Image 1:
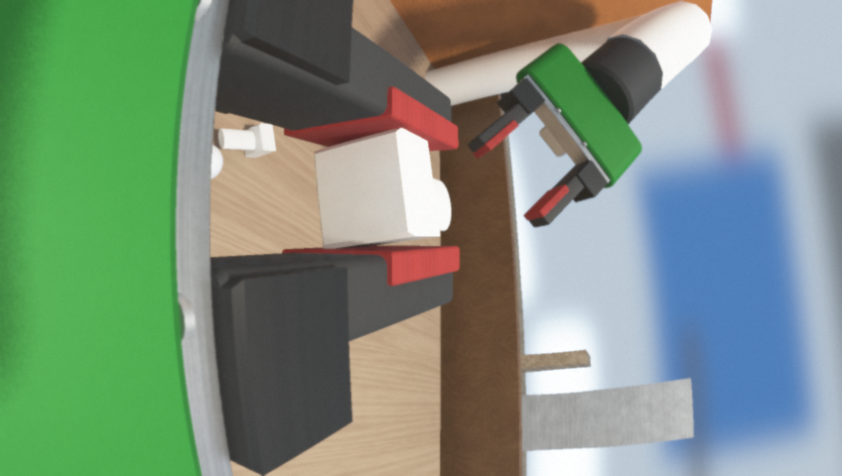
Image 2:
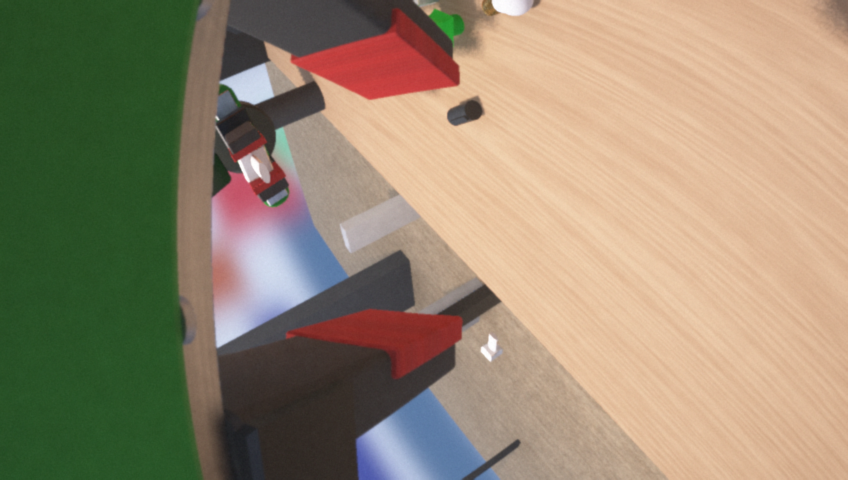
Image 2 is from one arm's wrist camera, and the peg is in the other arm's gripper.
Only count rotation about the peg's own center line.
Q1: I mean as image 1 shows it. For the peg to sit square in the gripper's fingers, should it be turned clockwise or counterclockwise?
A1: Clockwise
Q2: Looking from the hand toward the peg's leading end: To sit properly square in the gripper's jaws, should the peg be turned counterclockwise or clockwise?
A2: Clockwise
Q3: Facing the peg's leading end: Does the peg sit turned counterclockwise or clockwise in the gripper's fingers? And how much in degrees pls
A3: 8° clockwise
